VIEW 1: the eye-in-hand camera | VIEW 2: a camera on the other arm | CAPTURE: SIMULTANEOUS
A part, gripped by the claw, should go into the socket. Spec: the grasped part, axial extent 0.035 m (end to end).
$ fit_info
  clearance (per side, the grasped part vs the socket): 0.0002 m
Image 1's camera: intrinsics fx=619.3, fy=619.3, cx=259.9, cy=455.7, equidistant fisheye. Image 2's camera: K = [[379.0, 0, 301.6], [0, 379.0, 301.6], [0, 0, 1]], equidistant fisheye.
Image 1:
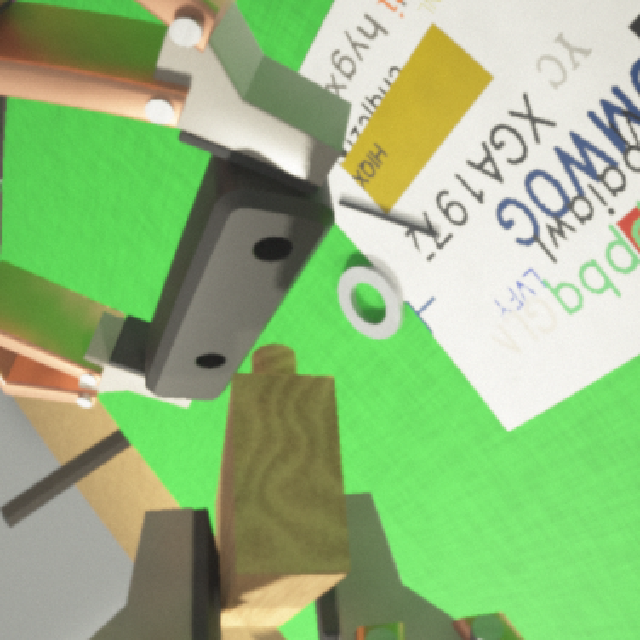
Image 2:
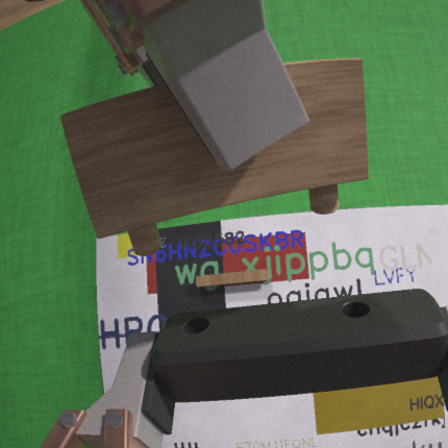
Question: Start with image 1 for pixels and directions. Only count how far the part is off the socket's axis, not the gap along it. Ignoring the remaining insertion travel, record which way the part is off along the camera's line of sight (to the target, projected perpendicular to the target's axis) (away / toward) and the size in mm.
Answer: Toward, 4.6 mm
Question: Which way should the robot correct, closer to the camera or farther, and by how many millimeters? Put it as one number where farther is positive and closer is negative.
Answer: +4.6 mm
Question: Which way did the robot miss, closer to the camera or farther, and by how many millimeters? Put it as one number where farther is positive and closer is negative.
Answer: -4.6 mm
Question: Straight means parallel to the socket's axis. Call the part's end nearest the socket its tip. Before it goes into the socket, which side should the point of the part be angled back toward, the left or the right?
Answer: It should be angled back toward the left.
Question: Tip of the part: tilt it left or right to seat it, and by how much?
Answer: Left by 2°
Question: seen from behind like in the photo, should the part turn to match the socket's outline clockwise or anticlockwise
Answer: clockwise
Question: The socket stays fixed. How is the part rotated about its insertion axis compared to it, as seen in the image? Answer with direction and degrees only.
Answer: counterclockwise 13 degrees
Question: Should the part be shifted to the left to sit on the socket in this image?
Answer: Yes
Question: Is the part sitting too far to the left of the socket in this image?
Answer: No
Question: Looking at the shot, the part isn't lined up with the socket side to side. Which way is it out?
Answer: Right
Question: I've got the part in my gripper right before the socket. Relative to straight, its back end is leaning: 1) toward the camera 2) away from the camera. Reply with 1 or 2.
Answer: 1
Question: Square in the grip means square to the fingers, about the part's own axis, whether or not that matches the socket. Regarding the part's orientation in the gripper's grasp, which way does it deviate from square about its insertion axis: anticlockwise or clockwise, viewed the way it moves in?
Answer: Clockwise
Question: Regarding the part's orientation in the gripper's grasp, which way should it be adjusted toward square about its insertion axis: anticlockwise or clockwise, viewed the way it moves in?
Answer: Anticlockwise
